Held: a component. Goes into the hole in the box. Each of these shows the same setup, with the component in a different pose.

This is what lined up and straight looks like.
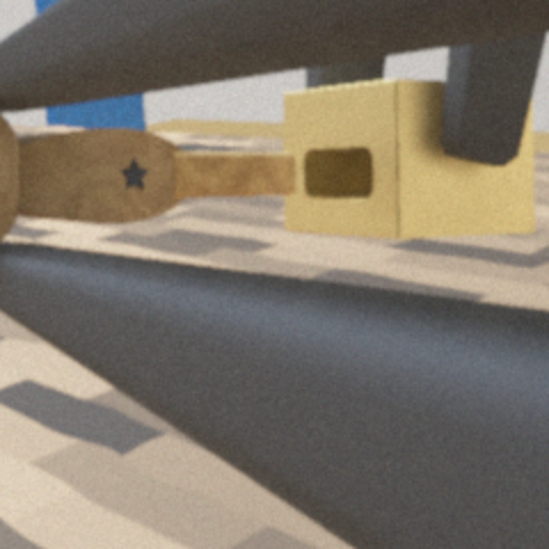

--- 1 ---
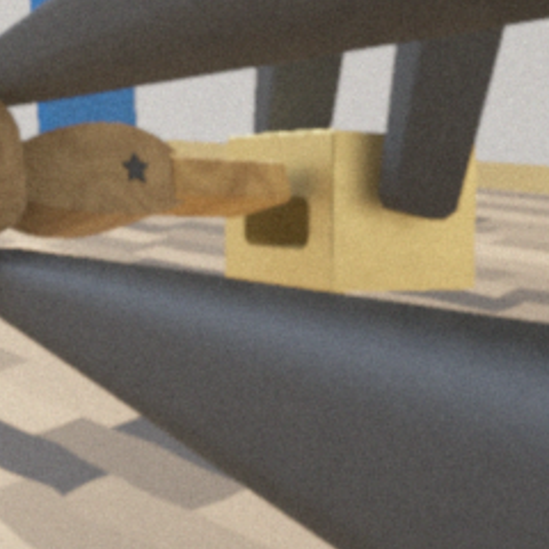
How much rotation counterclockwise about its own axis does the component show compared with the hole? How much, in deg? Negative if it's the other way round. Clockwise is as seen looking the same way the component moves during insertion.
14

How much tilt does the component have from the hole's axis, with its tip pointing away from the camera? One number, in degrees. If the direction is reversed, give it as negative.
3

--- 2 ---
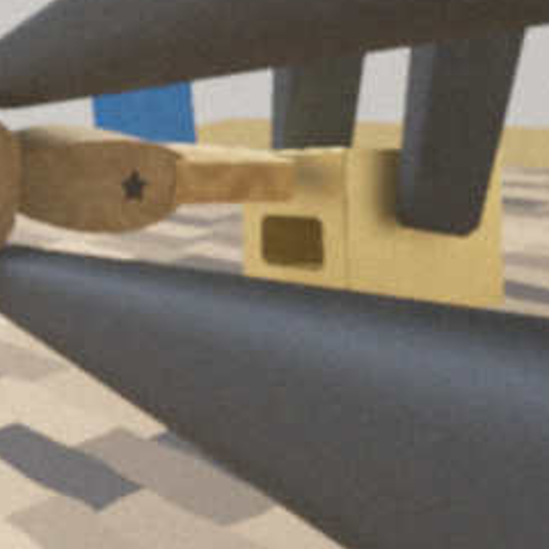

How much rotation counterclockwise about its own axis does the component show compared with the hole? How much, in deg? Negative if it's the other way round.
-10

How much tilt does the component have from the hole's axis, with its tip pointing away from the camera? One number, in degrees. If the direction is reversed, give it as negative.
3

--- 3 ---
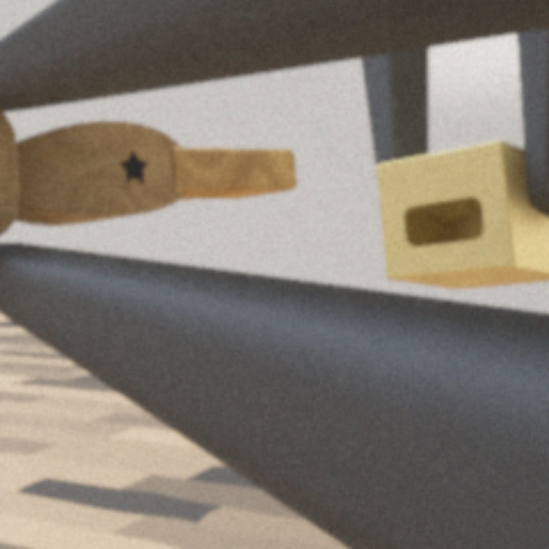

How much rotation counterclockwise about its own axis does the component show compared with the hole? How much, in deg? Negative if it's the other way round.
-4

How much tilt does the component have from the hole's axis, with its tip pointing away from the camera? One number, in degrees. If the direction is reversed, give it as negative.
-13

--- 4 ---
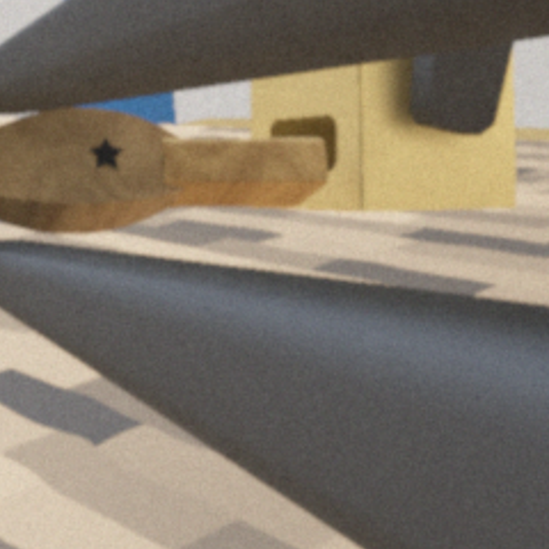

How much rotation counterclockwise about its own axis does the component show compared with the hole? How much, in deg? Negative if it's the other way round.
16

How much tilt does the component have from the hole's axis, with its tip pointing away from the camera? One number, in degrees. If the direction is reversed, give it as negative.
-19

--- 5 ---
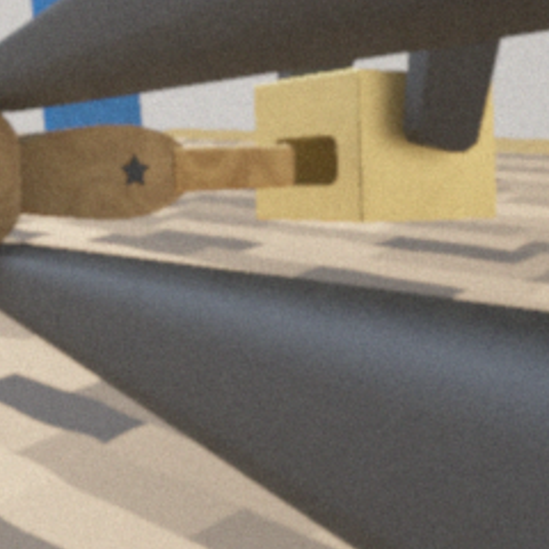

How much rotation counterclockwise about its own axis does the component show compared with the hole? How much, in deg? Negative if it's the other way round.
-1

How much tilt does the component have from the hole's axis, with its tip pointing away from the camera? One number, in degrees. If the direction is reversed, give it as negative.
1

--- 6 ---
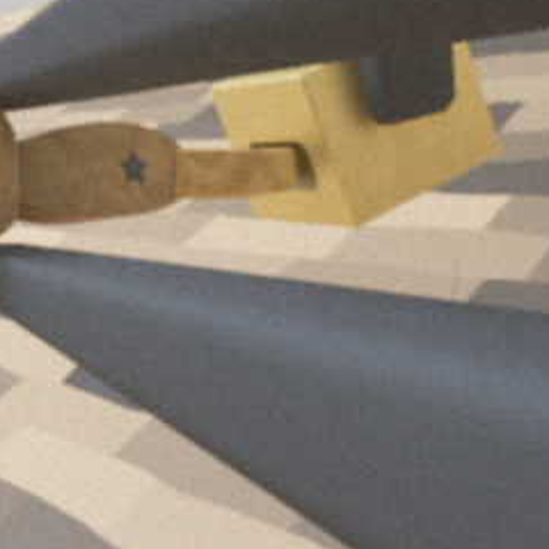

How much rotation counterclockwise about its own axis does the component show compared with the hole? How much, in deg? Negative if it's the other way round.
6

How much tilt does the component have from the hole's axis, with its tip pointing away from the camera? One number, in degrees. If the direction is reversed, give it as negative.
12

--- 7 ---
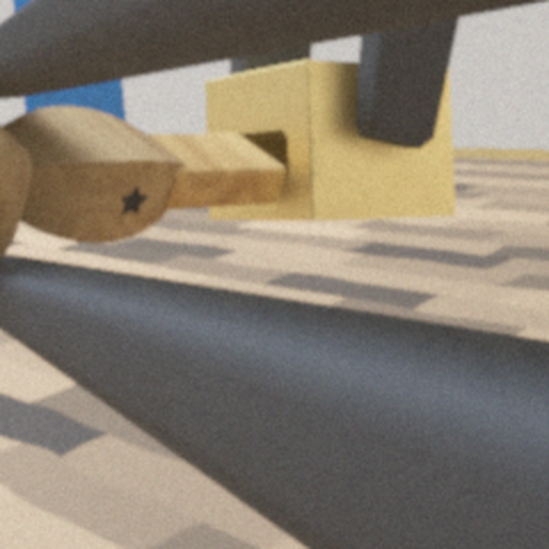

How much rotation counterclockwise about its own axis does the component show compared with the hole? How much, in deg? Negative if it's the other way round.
-30

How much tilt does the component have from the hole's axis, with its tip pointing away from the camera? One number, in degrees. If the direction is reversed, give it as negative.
4
